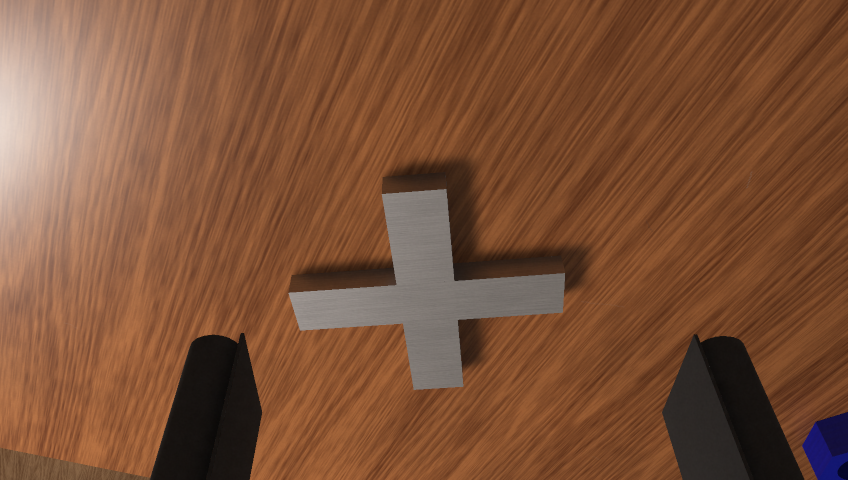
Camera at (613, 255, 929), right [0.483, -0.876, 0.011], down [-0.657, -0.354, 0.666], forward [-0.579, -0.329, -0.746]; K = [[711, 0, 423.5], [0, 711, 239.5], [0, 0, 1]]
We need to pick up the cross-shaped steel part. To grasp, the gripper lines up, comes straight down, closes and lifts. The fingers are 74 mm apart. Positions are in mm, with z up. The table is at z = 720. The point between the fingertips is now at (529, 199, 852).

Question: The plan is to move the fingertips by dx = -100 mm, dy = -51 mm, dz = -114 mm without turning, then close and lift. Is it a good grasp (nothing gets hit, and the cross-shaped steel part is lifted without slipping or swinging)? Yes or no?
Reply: No

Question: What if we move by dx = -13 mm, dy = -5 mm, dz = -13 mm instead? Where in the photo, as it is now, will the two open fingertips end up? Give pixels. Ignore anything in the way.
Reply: (267, 364) and (633, 365)

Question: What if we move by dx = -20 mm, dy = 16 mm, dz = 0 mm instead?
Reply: (131, 408) and (535, 408)

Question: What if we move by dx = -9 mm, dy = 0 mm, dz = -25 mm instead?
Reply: (258, 303) and (613, 304)

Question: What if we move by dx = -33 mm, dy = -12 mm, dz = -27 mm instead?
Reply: (271, 374) and (587, 374)

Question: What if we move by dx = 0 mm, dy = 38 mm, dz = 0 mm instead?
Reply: (23, 304) and (495, 305)

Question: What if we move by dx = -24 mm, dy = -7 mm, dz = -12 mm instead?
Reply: (254, 402) and (606, 402)

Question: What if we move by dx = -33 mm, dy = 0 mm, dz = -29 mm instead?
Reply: (226, 350) and (545, 351)
